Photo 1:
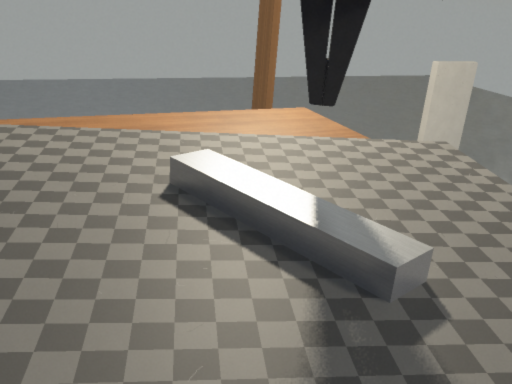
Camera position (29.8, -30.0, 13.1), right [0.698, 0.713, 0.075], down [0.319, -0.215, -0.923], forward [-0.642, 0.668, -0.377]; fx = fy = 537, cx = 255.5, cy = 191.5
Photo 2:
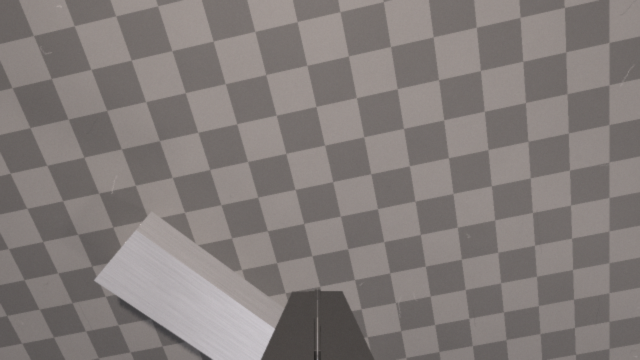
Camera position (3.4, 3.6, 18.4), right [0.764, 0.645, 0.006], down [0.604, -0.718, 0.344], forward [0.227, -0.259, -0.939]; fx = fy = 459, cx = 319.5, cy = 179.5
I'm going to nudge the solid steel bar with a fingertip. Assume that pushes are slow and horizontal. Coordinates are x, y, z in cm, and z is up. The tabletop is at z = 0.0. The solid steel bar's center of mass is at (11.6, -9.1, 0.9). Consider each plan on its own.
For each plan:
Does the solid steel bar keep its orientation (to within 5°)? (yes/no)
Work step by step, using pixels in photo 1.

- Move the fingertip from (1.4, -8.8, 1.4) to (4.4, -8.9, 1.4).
Center of mass: (279, 210)
Path: (174, 151) to (201, 164)
The line of the push goes through the center of mass.
That leaves almost no lever to turn it.
Answer: yes

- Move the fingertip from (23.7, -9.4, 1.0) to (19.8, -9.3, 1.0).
Center of mass: (279, 210)
Path: (486, 308) to (406, 269)
The line of the push goes through the center of mass.
That leaves almost no lever to turn it.
Answer: yes
